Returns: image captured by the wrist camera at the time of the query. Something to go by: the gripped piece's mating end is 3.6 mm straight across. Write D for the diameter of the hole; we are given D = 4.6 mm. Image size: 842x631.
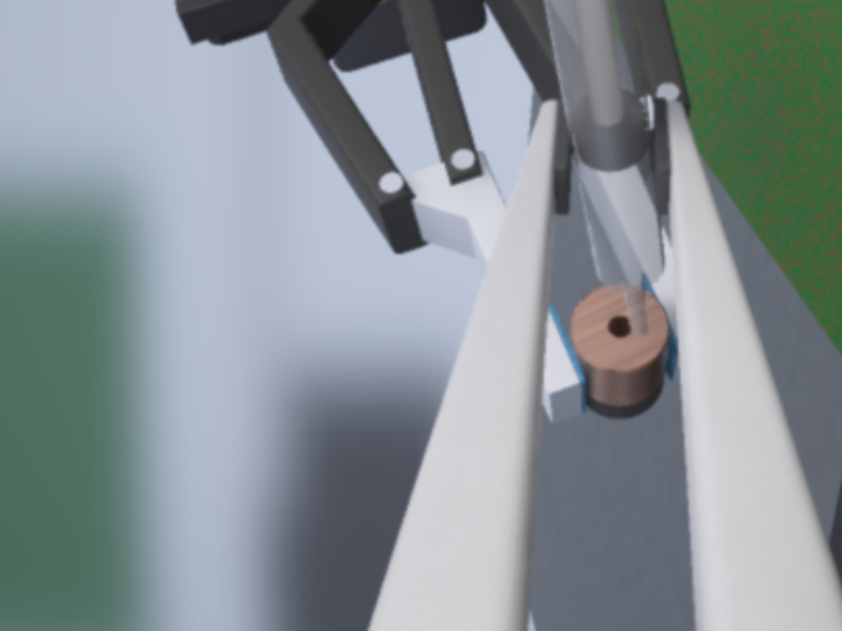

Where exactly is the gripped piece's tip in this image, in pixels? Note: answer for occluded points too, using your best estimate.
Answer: (640, 328)

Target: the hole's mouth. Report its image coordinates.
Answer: (620, 326)

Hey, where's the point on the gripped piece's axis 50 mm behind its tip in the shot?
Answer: (609, 122)

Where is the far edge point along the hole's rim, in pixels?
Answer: (620, 315)

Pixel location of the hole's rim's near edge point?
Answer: (619, 338)

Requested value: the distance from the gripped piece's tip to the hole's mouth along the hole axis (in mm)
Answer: 9.8 mm

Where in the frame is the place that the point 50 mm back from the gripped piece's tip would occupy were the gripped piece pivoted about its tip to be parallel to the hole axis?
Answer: (649, 161)

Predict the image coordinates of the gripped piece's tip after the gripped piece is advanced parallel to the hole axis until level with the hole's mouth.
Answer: (638, 352)

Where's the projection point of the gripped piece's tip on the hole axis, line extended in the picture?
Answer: (620, 302)

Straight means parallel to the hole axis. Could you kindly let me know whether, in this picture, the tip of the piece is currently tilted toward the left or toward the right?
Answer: The tip is tilted toward the right.

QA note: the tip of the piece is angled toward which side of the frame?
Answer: Right

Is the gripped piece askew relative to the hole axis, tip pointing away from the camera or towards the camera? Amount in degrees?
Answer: towards, 7°

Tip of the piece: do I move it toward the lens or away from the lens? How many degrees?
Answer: Away from the lens, 7°

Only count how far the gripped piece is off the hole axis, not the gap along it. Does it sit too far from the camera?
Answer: No.

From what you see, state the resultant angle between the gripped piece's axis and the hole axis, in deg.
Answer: 10°
